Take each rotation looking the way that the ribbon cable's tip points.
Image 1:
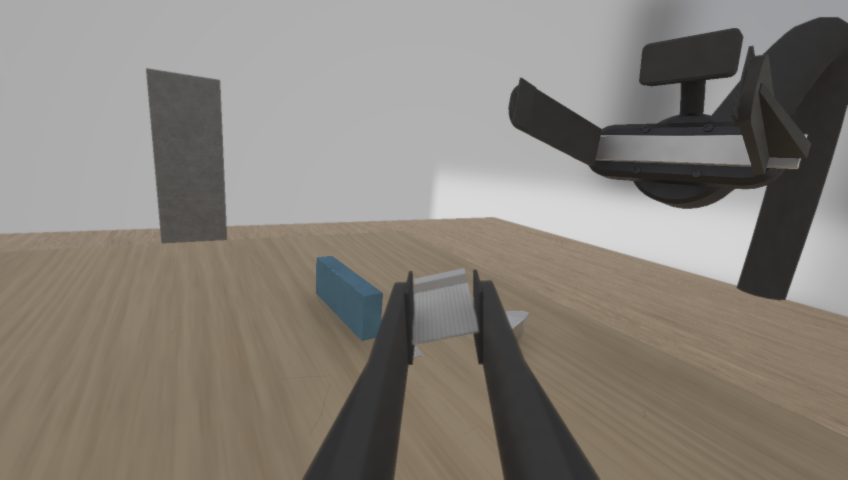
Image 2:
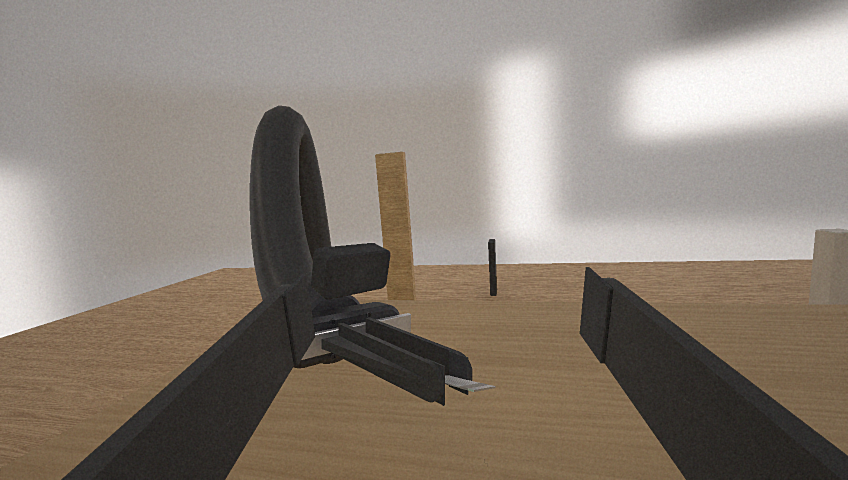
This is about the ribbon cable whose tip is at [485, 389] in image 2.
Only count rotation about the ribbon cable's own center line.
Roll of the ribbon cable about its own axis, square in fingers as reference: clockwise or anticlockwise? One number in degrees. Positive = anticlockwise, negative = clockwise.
11
